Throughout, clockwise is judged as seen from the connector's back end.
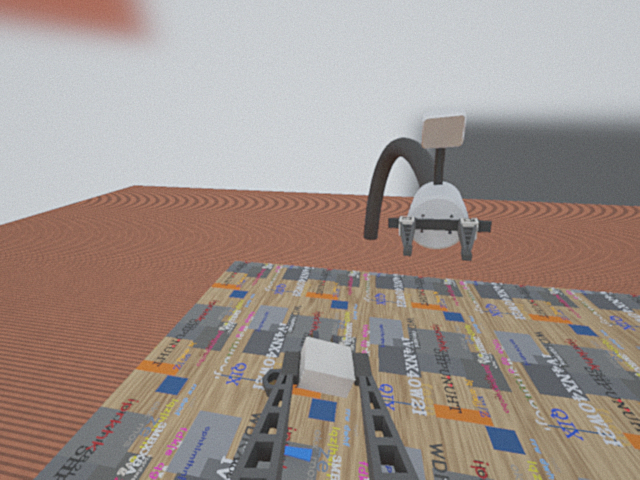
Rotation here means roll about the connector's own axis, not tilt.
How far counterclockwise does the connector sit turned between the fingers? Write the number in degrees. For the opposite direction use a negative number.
-17
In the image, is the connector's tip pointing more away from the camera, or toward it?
Away
